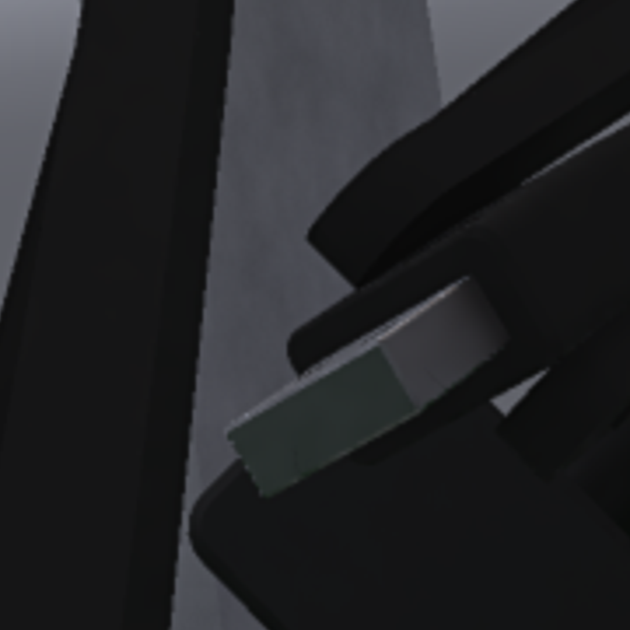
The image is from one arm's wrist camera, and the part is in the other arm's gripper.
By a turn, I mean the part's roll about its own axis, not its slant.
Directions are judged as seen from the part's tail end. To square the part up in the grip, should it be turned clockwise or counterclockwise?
clockwise
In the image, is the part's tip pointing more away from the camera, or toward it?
toward
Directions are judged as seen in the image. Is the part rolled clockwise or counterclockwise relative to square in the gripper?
clockwise
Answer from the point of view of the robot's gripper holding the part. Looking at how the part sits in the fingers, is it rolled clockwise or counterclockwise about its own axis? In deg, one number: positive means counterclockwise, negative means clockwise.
16
